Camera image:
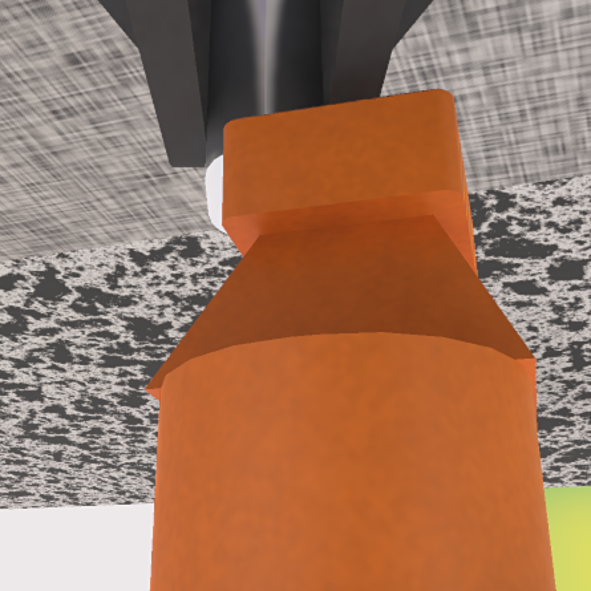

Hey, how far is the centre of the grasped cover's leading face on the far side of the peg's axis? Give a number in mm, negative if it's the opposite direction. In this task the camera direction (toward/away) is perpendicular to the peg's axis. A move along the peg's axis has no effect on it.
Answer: -6.7

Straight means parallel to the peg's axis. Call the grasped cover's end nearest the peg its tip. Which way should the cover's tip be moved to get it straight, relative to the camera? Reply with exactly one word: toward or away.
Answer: away

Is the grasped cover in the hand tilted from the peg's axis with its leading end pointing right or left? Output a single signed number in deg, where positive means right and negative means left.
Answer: 0.3

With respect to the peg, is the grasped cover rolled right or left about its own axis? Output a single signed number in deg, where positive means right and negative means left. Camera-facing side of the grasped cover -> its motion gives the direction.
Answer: -15.2

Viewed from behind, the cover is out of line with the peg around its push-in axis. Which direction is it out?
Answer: Counterclockwise
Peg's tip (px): (265, 197)
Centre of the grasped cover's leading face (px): (359, 178)
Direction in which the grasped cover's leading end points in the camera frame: [0.00, -0.91, 0.41]
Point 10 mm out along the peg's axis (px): (265, 290)
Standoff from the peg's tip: 2.5 mm
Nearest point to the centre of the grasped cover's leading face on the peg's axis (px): (265, 220)
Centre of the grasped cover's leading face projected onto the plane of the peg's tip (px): (358, 155)
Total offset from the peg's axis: 10.9 mm
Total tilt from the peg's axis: 3.0°
